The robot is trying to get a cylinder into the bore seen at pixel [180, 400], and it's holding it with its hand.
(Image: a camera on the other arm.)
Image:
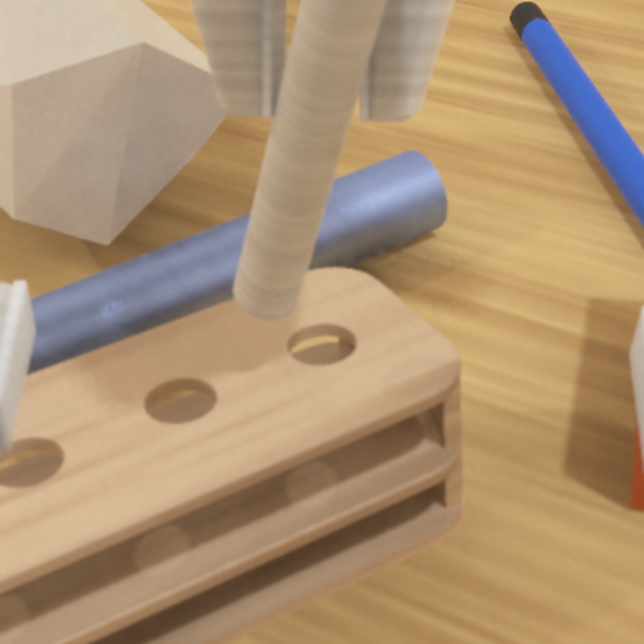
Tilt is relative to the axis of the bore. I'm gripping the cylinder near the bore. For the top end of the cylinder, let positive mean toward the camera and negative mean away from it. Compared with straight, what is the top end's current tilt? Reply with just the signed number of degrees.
19

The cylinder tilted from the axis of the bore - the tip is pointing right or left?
Left

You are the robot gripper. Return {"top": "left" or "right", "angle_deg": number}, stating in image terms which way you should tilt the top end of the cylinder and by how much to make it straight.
{"top": "left", "angle_deg": 12}

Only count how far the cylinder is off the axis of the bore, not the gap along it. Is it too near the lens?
No

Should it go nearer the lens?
Yes
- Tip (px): [266, 293]
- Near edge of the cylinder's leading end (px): [267, 320]
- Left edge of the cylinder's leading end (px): [233, 293]
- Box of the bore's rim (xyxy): [143, 378, 217, 424]
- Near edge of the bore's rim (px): [182, 423]
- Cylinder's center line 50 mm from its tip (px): [337, 24]
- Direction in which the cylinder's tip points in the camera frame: [-0.20, 0.63, 0.75]
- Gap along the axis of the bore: 13.4 mm
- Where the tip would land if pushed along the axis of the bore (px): [274, 370]
